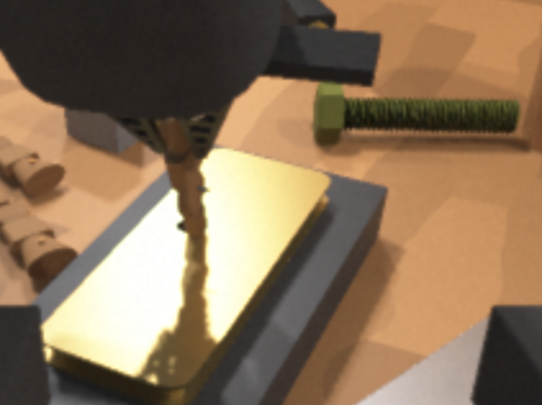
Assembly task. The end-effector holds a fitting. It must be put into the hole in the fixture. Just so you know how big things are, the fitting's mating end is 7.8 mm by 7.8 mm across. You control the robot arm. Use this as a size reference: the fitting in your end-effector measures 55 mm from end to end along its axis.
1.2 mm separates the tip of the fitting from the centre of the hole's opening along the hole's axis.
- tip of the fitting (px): (196, 228)
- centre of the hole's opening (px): (188, 226)
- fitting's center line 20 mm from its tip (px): (189, 186)
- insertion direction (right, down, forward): [0.00, 0.70, 0.71]
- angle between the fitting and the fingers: 17°
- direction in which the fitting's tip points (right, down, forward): [0.11, 0.51, 0.86]
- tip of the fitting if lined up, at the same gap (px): (188, 223)
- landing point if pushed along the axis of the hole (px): (196, 231)
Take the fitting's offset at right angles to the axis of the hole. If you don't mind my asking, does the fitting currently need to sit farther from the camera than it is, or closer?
farther
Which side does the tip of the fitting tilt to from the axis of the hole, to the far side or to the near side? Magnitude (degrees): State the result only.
14° to the far side
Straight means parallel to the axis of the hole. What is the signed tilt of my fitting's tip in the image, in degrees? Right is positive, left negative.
7°
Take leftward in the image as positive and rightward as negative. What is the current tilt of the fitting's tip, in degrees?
-7°
